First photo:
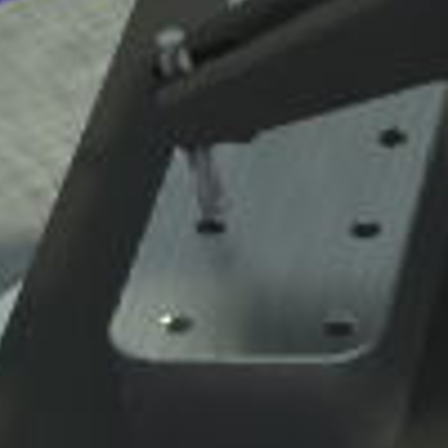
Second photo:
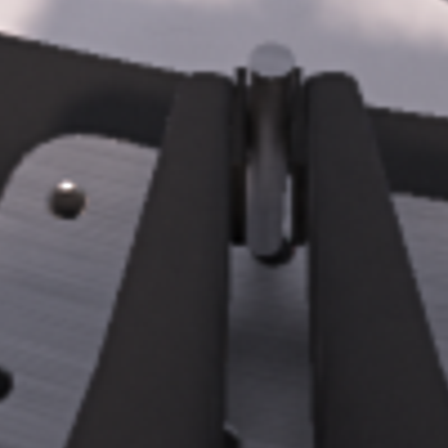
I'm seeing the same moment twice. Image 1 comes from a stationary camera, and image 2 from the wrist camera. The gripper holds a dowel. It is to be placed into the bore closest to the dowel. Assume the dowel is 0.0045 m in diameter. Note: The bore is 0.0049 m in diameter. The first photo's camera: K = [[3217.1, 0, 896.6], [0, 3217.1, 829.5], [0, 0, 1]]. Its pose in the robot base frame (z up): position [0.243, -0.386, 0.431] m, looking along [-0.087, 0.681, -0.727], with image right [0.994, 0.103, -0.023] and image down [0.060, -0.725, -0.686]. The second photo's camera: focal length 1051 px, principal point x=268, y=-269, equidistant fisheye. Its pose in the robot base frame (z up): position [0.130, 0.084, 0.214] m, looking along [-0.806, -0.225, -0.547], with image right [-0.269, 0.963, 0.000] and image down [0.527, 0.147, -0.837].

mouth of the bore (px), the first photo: x=211, y=226
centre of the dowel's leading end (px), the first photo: x=213, y=210
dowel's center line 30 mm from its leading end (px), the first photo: x=175, y=61
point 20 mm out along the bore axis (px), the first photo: x=190, y=130
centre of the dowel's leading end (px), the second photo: x=263, y=240
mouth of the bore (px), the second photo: x=273, y=248
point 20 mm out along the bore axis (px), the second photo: x=274, y=164
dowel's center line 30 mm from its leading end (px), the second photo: x=270, y=90
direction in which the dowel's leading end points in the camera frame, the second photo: [-0.03, 0.86, 0.52]
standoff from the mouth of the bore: 0.42 cm
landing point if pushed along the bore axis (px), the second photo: x=263, y=255
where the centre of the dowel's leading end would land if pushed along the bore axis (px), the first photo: x=217, y=229

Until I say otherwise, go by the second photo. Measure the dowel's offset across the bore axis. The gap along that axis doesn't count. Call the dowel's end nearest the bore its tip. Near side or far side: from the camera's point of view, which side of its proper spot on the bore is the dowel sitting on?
Near side

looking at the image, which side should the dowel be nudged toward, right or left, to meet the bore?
right

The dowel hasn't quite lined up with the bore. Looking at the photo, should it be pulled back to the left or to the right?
It should be pulled back to the right.

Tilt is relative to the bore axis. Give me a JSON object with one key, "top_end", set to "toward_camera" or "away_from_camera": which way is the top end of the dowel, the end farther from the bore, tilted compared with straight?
{"top_end": "away_from_camera"}

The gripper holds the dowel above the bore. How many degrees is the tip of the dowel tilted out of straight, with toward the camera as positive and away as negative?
+2°

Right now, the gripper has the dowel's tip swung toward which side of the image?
Left

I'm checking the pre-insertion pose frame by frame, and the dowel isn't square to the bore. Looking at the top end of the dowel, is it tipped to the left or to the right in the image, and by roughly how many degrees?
To the right, about 2°
